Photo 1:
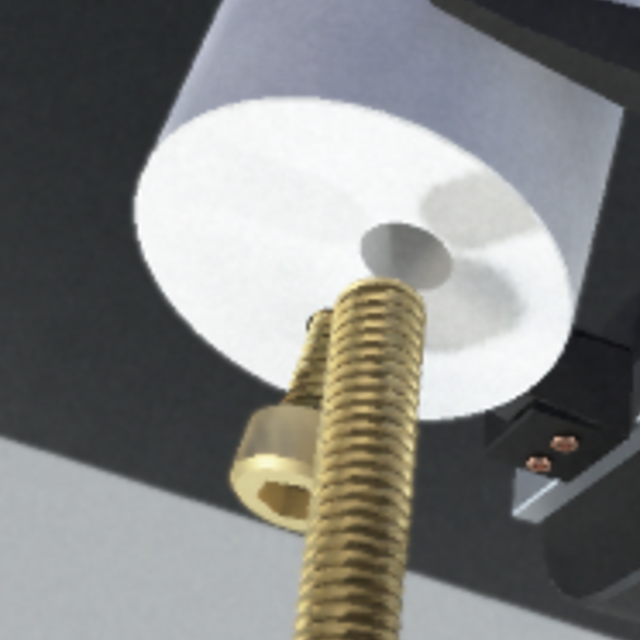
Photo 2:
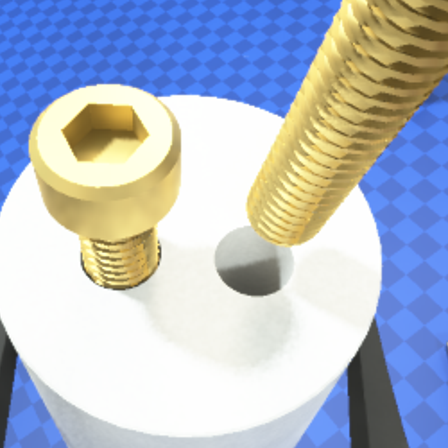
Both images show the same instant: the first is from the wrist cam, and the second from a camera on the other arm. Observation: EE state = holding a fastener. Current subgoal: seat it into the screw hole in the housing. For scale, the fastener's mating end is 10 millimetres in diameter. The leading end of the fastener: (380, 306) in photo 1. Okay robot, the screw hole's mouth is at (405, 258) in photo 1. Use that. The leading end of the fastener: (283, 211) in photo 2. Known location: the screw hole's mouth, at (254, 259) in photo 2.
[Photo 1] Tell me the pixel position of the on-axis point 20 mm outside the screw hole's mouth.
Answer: (359, 401)
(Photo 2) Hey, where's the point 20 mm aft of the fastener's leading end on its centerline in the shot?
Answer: (339, 123)
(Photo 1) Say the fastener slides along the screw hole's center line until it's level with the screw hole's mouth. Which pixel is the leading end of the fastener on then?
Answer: (403, 238)
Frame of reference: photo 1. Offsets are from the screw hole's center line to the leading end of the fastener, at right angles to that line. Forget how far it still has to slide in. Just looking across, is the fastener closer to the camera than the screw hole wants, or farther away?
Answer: closer
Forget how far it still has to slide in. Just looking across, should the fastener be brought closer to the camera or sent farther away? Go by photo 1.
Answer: farther away
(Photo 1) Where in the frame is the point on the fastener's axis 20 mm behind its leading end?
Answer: (364, 460)
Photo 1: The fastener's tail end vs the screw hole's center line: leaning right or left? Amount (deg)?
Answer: 9.4° right
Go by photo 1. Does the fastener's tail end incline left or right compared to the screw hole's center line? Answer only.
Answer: right
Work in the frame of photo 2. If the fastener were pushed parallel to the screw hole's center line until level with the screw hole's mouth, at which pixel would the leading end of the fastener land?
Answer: (272, 250)
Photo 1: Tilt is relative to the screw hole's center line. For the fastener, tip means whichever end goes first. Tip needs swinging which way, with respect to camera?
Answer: Toward the camera.
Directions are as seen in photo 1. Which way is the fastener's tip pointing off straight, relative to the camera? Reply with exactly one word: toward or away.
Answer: away
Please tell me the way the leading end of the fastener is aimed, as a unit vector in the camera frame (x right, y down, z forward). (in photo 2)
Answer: [-0.17, 0.46, 0.87]
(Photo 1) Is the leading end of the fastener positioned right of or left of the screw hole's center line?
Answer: left
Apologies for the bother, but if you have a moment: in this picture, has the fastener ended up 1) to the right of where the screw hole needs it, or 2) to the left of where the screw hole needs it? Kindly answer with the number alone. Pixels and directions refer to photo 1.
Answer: 2
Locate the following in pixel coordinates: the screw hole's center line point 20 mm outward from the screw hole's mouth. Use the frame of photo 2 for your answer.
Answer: (274, 169)
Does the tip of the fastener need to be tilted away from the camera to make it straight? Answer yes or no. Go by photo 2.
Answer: no
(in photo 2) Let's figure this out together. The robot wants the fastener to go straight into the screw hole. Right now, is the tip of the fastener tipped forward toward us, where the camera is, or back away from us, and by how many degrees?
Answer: Back away from us, 6.4 degrees.
